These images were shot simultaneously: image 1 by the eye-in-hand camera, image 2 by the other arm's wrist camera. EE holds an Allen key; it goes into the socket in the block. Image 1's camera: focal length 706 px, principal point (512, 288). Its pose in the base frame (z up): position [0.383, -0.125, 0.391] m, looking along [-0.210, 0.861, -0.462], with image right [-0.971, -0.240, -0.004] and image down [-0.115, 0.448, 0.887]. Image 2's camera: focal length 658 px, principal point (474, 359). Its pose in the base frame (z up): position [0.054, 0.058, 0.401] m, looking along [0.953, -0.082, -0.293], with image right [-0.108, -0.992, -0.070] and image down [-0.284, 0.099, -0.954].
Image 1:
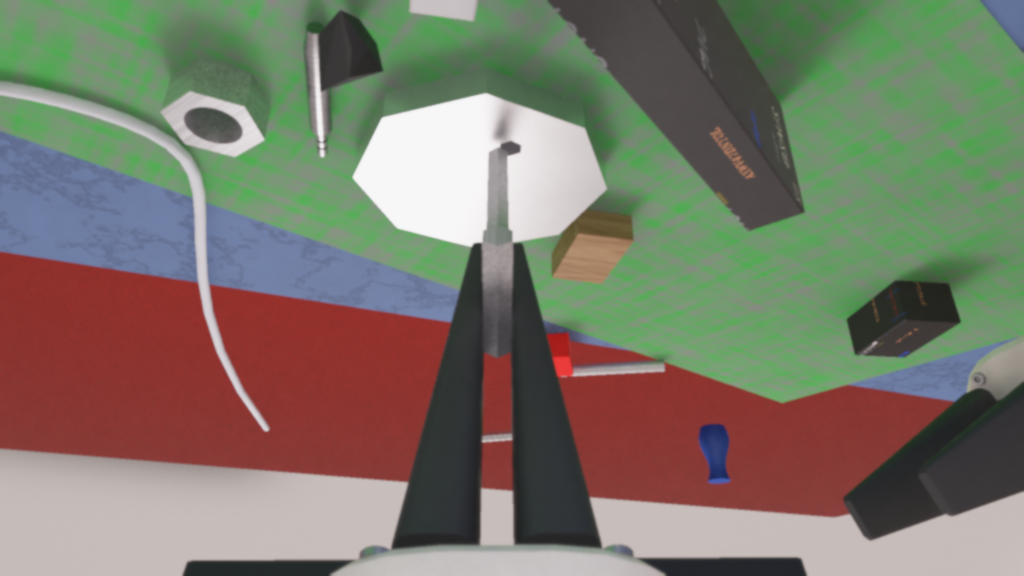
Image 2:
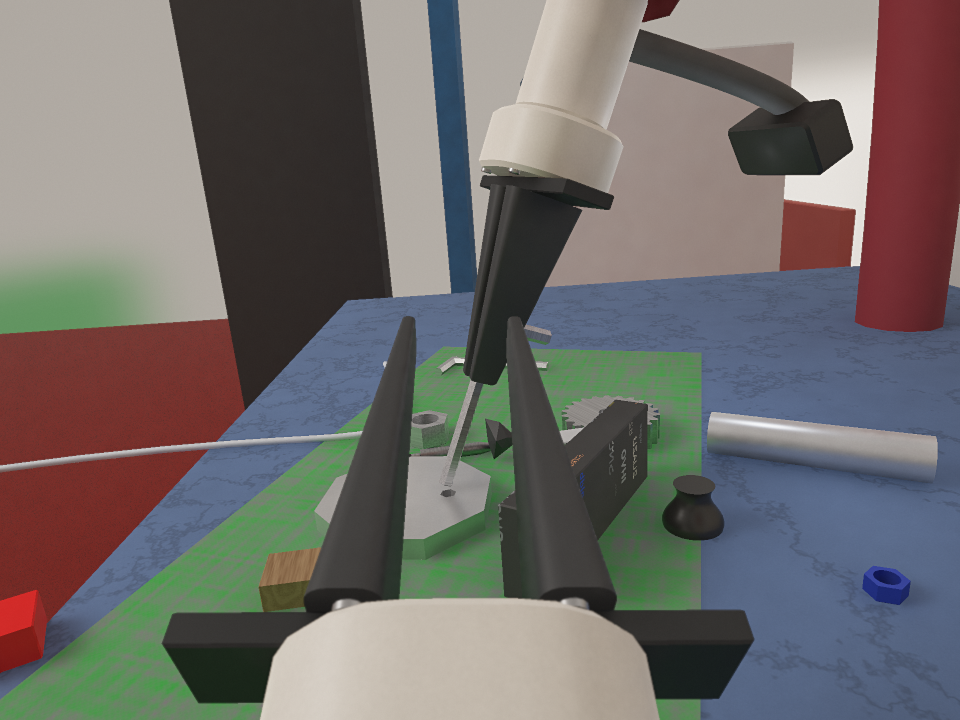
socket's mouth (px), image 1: (510, 148)
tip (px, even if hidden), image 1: (497, 156)
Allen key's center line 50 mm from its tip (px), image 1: (497, 251)
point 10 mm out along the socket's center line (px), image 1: (510, 173)
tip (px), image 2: (445, 483)
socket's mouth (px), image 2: (448, 493)
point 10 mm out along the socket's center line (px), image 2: (446, 474)
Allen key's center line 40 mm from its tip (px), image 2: (469, 407)
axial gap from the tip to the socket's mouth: 3 mm
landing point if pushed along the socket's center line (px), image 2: (446, 489)
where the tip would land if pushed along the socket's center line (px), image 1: (497, 148)
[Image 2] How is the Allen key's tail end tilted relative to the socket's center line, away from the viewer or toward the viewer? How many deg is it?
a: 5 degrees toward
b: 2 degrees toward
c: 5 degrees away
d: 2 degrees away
c
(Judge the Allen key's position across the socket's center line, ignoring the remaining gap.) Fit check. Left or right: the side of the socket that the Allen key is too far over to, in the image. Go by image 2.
Left
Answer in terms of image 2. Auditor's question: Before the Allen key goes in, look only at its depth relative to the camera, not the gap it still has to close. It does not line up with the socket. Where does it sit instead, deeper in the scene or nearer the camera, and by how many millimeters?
Deeper in the scene, 4 mm
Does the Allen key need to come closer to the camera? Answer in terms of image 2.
Yes.
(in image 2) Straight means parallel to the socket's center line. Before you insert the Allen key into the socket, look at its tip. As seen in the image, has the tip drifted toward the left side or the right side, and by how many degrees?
The left side, 21 degrees
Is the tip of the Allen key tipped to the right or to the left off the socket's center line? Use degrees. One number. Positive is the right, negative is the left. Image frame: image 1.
-1
